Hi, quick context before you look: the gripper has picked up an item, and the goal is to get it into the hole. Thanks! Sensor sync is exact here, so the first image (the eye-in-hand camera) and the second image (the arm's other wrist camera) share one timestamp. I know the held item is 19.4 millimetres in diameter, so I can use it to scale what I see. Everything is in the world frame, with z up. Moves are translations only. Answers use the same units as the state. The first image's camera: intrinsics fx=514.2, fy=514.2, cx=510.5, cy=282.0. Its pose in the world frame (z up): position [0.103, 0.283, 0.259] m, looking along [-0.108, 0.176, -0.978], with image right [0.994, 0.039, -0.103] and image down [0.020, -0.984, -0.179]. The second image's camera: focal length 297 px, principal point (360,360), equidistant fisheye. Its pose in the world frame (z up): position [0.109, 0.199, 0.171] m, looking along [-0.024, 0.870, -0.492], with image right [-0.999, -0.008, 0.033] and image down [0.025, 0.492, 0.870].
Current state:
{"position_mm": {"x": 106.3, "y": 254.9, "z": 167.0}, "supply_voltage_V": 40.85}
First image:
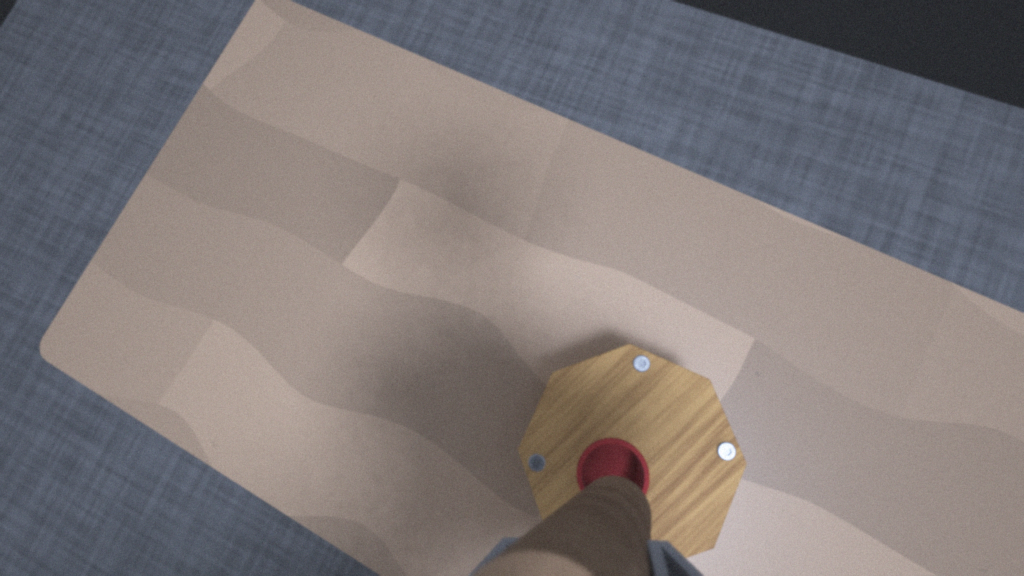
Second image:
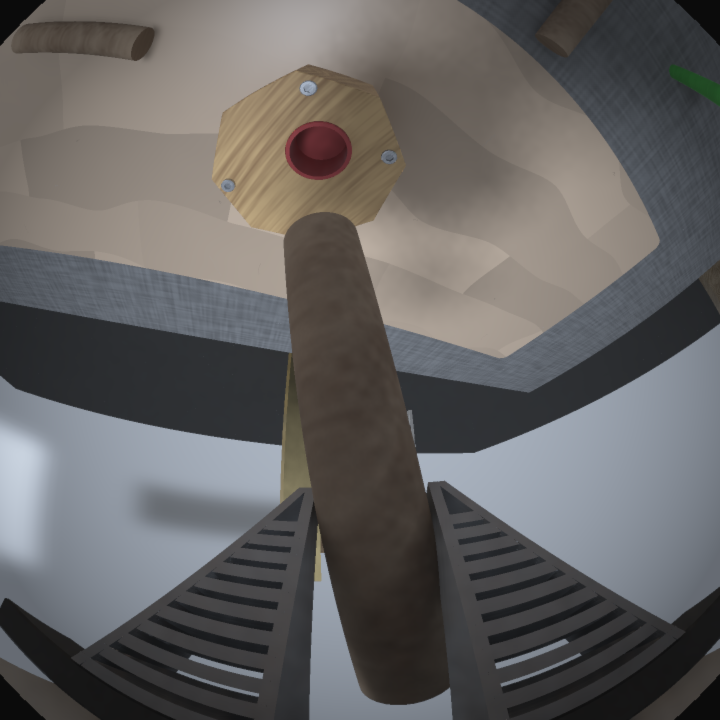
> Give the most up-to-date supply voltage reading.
40.85 V
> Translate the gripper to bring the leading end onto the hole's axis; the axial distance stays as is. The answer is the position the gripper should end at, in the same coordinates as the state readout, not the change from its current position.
{"x": 111.5, "y": 253.5, "z": 167.0}
